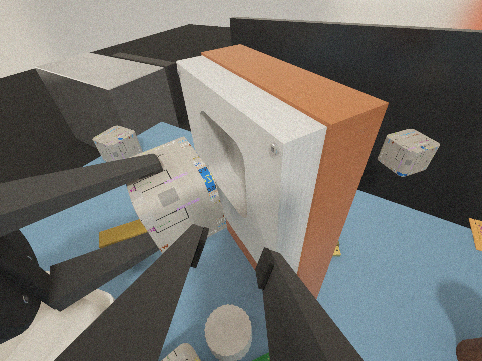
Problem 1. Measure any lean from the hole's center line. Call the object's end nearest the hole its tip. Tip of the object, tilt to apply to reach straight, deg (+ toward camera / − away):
-3°
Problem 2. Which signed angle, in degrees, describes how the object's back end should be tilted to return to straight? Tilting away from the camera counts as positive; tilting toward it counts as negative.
-3°
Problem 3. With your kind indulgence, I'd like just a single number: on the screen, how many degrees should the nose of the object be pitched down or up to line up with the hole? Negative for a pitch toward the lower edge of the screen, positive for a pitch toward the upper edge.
-3°
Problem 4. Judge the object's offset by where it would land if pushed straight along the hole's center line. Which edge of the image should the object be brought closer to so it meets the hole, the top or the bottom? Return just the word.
top
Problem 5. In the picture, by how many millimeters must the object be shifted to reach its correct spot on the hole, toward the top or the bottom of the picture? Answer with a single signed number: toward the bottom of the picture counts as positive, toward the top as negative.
-6.6 mm
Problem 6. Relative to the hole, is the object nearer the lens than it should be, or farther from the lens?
Farther
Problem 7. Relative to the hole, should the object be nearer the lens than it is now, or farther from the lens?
Nearer
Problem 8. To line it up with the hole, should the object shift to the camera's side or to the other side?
the camera's side
